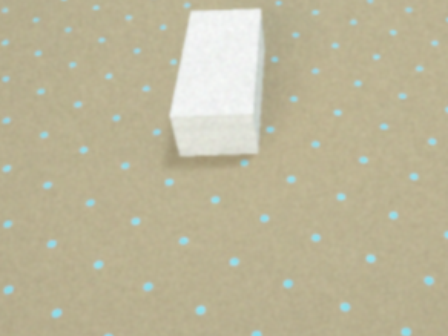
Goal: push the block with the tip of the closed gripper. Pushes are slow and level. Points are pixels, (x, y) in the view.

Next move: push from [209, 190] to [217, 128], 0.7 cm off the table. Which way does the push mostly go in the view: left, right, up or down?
up

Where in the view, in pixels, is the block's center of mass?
[222, 78]

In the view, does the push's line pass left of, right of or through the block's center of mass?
Through it

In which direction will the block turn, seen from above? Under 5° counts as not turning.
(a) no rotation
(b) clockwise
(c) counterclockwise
a
